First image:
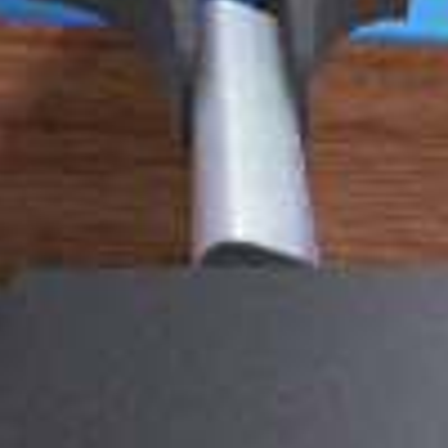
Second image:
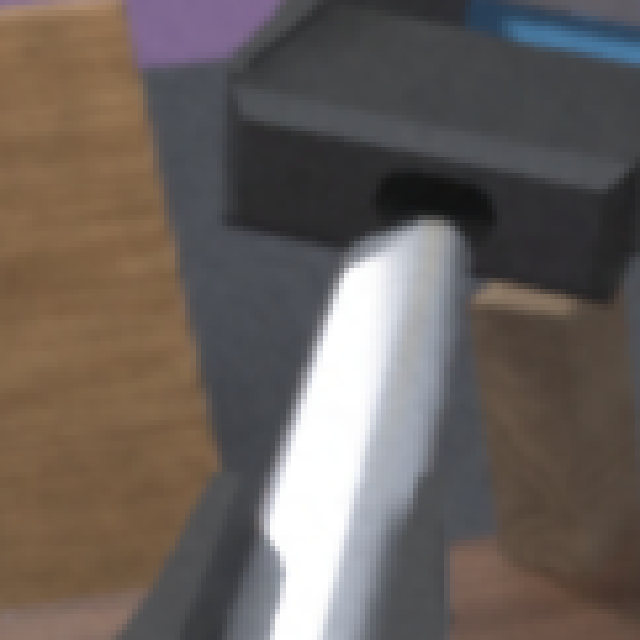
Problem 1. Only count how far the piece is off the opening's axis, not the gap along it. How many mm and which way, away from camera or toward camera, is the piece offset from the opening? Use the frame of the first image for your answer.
1.8 mm away from the camera.

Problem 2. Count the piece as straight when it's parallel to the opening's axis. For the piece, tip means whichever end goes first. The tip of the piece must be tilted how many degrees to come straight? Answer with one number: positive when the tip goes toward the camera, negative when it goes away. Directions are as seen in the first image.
-6°

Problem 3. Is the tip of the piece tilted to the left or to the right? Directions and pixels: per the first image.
The tip is tilted to the right.

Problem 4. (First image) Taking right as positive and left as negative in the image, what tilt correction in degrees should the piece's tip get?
-9°

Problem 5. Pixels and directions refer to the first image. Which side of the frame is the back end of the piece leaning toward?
Left
